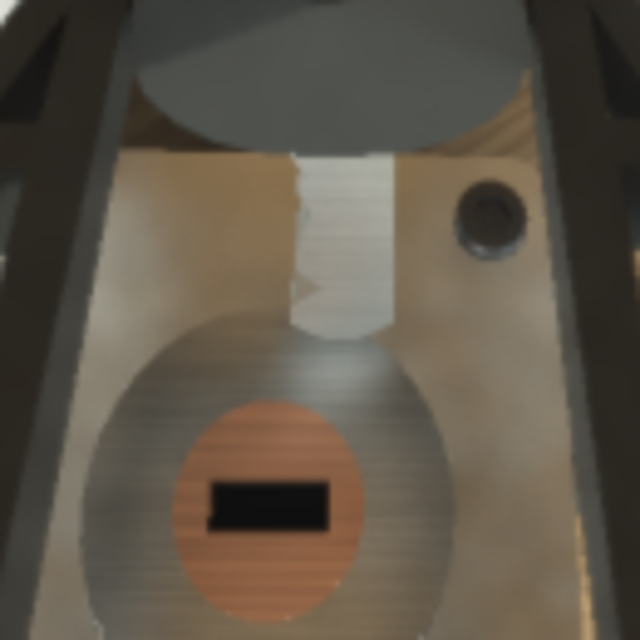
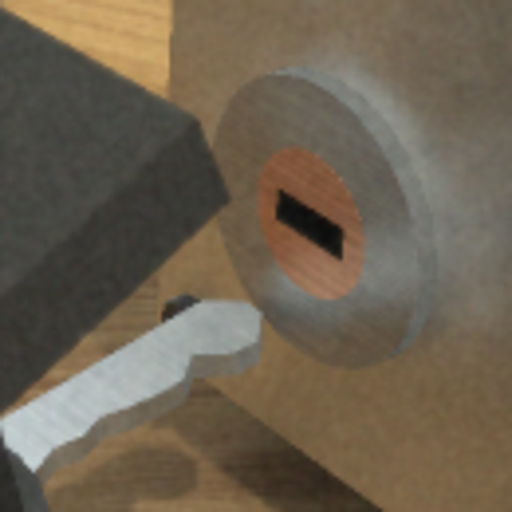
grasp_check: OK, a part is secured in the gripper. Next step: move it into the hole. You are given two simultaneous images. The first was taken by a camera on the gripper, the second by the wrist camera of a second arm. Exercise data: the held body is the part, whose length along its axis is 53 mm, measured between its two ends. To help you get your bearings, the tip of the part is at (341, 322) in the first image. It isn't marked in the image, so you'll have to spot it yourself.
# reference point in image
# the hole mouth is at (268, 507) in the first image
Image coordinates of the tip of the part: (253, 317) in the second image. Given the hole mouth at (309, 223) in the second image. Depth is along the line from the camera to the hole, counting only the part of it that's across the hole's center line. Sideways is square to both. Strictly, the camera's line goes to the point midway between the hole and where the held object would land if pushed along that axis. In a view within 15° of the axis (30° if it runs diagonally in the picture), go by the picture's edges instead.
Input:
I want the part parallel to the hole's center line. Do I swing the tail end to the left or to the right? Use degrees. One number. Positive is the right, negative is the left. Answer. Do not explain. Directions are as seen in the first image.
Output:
+3.2
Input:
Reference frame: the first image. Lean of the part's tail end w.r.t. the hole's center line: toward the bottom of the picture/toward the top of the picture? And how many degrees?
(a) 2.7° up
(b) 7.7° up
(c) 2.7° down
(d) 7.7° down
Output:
b
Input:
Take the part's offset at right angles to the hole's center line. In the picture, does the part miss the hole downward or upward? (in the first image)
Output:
It misses upward in the picture.
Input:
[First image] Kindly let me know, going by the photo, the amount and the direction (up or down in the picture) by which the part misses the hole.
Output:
Up, 12.2 mm
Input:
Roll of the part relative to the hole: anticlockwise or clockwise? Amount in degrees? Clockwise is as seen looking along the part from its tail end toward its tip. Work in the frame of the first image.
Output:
0.0°
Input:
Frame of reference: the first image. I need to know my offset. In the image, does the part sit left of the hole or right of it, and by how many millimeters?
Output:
Right of it, 5.0 mm
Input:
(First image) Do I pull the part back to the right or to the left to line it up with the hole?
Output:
left
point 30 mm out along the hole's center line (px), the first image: (271, 390)
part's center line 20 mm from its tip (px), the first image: (336, 192)
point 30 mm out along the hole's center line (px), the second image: (28, 334)
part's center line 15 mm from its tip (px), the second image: (128, 394)
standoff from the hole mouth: 1.3 mm
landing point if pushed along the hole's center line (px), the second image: (263, 313)
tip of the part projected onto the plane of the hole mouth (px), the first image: (340, 327)
